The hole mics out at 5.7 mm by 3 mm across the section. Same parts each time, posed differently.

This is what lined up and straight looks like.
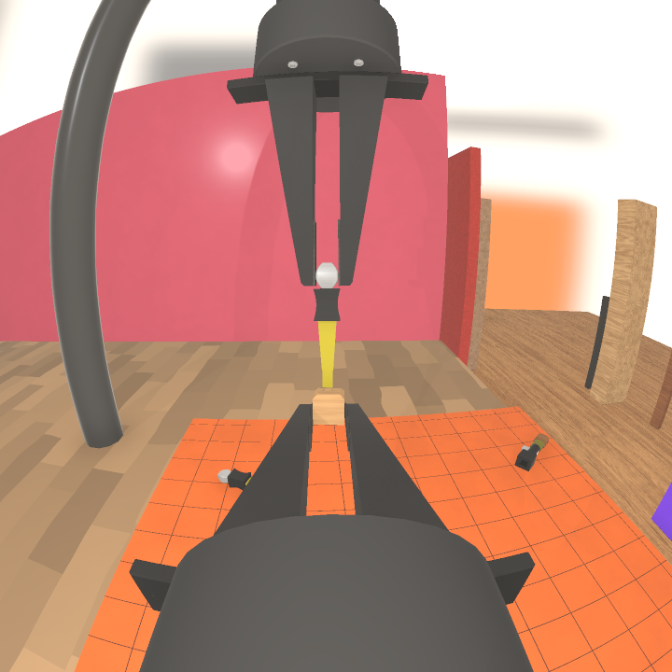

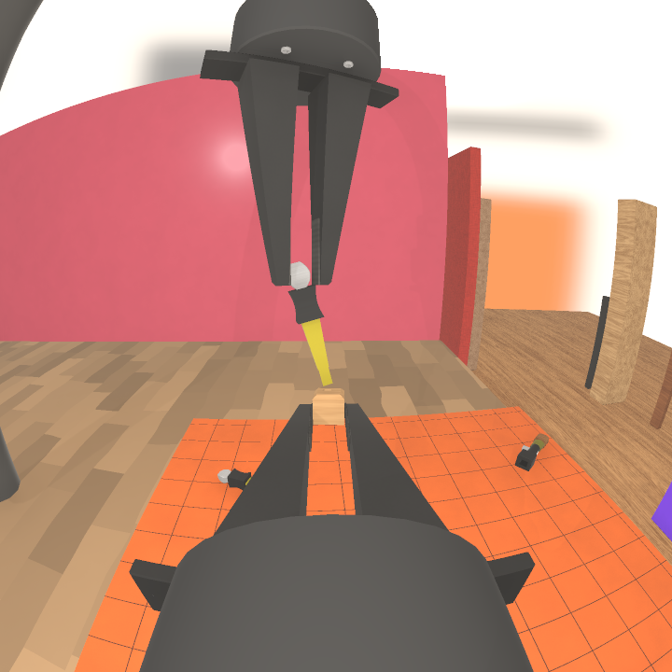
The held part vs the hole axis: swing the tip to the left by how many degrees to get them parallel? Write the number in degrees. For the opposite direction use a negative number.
+14

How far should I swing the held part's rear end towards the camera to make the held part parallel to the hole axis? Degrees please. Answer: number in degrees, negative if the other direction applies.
-4

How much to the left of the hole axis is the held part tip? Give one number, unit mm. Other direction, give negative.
0
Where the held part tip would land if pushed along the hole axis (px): (327, 390)
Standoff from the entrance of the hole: 4 mm

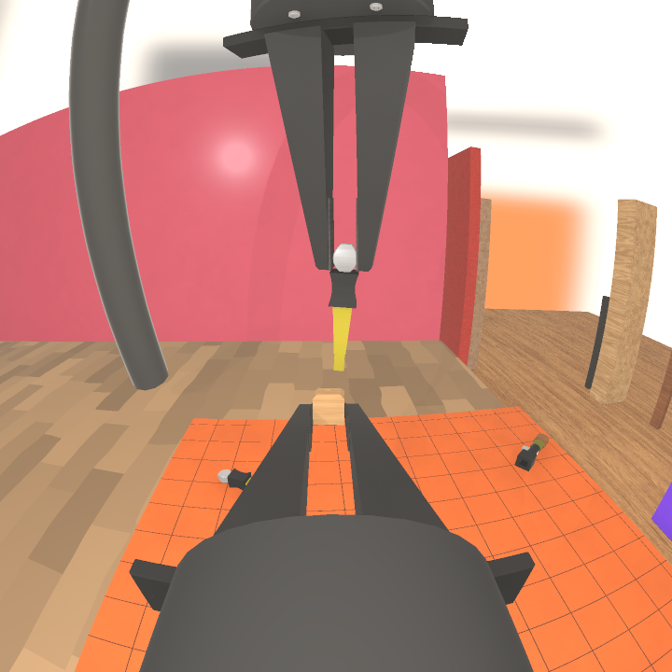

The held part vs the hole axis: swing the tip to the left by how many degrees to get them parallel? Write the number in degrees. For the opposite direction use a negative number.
-3

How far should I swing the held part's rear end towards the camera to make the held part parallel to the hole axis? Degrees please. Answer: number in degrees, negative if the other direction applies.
-13

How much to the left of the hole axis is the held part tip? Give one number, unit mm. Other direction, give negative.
-6
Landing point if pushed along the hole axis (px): (338, 390)
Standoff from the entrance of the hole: 11 mm

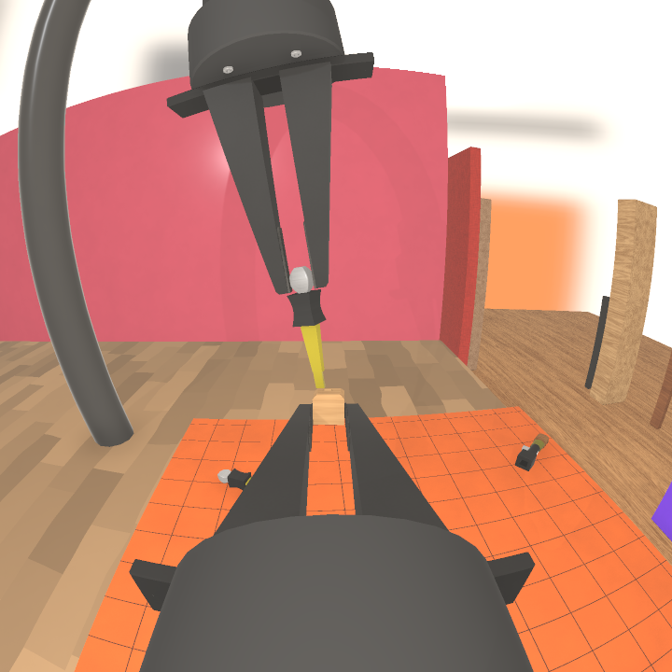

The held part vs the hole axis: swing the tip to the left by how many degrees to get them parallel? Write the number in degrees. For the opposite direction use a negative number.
+9

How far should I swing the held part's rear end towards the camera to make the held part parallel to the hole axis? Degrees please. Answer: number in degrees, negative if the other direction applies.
-5

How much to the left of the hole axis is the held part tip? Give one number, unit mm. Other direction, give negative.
+3
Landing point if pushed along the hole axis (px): (321, 388)
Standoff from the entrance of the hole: 1 mm
